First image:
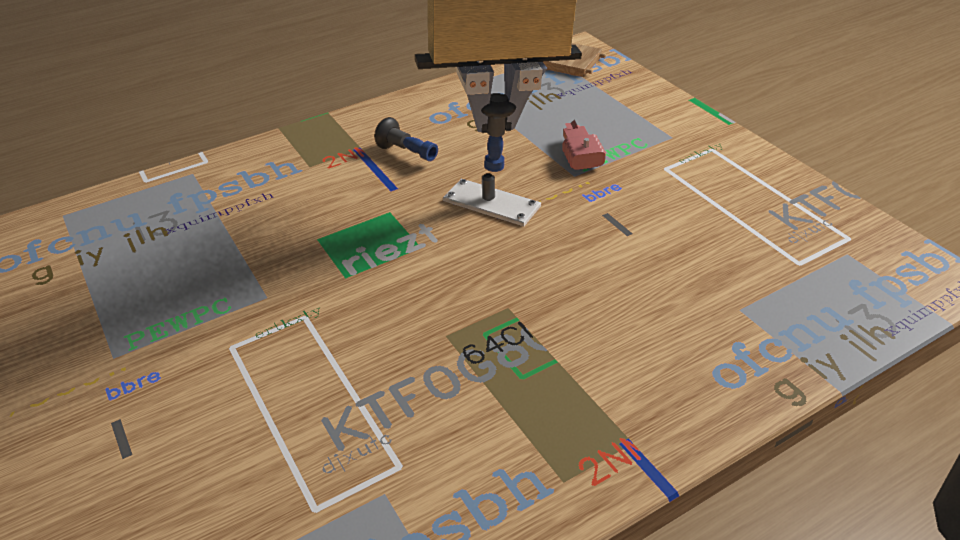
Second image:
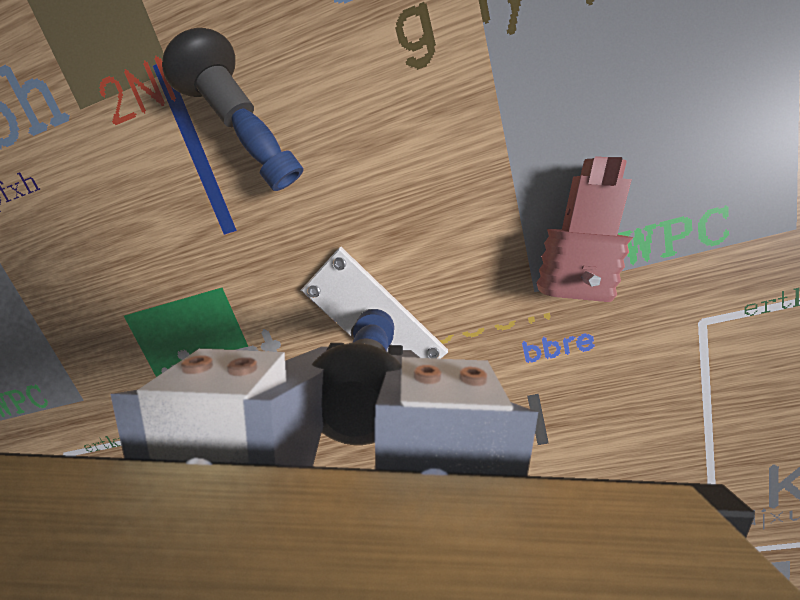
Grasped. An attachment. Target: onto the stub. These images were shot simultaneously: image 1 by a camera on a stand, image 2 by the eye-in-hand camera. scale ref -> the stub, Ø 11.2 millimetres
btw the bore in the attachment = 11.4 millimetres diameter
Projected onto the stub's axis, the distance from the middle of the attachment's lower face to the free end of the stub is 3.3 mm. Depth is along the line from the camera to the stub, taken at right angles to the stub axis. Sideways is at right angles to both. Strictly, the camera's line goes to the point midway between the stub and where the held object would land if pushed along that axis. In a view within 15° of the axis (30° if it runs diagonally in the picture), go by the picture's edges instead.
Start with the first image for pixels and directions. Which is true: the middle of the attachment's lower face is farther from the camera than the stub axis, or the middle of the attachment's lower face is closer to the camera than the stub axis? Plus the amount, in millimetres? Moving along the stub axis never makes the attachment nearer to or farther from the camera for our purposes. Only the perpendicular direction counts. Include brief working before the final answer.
The first image: leading end at (494, 166), stub at (488, 175)
The second image: leading end at (375, 327), stub at (361, 335)
Let g be the gap along the axis, d the offset away from the first image's camera, and s the offset to the right in the first image
s ≈ 5.2 mm
In the first image it looks 6.8 mm out along the axis: 0.82 g + 0.57 d = 6.8
In the second image it looks -6.0 mm out along the axis: 0.44 g - 0.88 d - 0.21 s = -6.0
Solving: g = 3.3 mm, d = 7.2 mm
Answer: Farther, 7.2 mm
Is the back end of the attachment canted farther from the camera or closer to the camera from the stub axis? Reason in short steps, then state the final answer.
If it were straight, the attachment would be seen about 56° from end-on
It's seen about 59° from end-on
Its back end leans 59 - 56 = 3° farther from the camera, so its leading end points closer to the camera
Answer: Farther
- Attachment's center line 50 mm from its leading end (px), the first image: (496, 112)
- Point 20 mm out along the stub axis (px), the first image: (487, 154)
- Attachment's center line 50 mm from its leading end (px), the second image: (359, 384)
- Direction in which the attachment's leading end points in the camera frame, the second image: [0.02, -0.26, 0.97]
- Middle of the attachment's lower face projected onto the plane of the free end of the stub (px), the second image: (376, 324)
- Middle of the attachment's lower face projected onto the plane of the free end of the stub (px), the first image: (494, 170)
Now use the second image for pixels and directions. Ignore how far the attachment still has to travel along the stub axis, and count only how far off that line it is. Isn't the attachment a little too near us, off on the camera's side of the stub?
Yes
